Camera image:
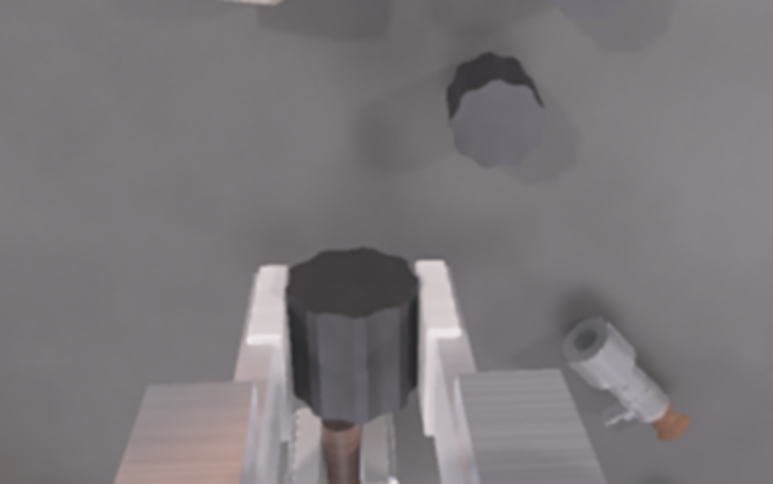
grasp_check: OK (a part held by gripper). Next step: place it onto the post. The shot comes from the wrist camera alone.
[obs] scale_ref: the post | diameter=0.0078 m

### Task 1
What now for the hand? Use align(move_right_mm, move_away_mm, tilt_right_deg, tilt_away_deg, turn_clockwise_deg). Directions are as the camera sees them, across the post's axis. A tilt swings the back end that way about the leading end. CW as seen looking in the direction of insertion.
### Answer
align(-3.7, 0.8, -2, 0, 0)
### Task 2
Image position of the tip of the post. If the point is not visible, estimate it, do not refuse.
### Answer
(339, 418)
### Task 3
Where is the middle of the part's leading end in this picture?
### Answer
(355, 381)
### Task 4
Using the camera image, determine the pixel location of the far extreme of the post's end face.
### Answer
(338, 405)
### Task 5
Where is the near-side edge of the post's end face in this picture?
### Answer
(340, 431)
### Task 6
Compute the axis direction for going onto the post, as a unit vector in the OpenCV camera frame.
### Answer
[0.05, 0.89, 0.44]
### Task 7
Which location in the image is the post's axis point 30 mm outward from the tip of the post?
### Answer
(327, 292)
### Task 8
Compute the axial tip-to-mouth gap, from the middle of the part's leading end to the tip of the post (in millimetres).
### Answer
9.5 mm
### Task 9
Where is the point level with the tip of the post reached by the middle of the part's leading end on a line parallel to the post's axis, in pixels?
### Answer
(358, 419)
